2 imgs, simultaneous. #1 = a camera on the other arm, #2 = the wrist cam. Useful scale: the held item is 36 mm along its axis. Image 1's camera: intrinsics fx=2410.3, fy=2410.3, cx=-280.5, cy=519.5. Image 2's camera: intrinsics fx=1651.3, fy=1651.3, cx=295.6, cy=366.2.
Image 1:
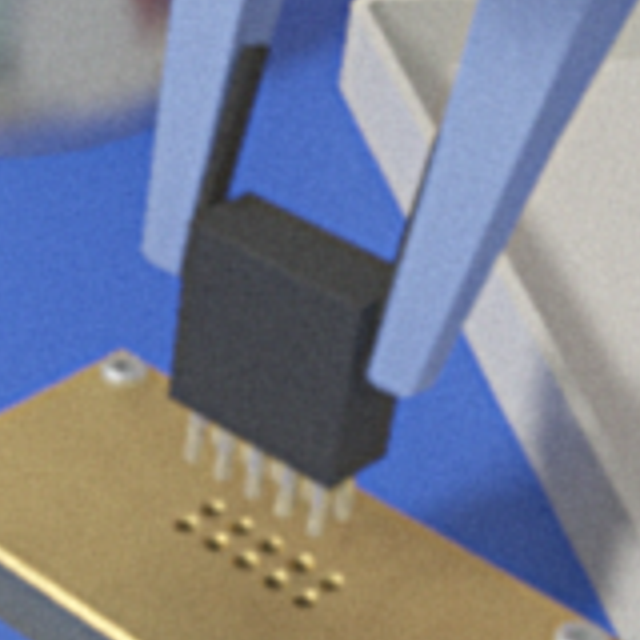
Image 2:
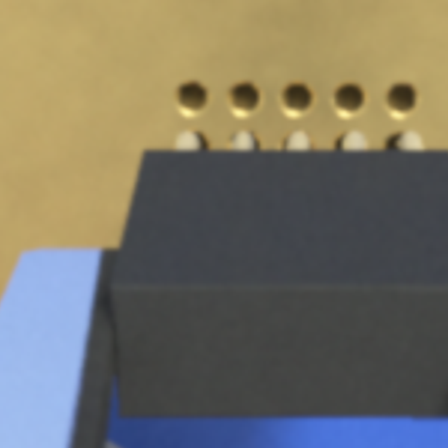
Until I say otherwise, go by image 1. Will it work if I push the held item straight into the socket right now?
Yes. It's lined up and straight, so slide it straight in.
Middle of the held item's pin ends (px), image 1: [266, 485]
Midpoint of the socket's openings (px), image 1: [256, 553]
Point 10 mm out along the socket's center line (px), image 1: [265, 493]
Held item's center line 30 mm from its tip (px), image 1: [296, 288]
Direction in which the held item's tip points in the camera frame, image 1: [0.02, 0.79, 0.62]
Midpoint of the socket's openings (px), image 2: [296, 123]
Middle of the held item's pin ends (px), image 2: [298, 168]
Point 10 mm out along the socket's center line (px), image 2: [295, 162]
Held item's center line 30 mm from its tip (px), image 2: [295, 317]
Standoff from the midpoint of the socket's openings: 10.9 mm
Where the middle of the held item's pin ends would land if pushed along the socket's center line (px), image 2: [299, 126]
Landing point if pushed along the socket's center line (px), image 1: [256, 551]
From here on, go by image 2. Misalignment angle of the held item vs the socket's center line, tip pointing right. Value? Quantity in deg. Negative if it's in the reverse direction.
0
